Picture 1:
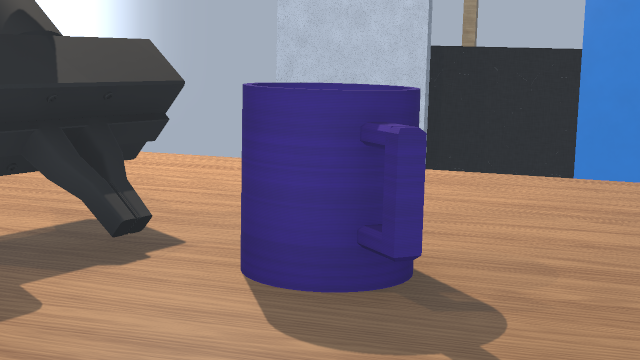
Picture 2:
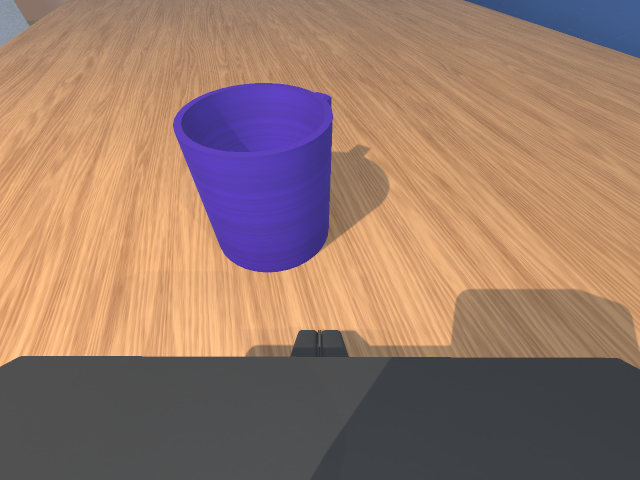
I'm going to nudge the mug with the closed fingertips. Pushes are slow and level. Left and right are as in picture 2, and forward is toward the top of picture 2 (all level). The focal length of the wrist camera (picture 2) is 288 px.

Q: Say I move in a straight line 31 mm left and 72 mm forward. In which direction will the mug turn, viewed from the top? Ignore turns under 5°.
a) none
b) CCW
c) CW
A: c
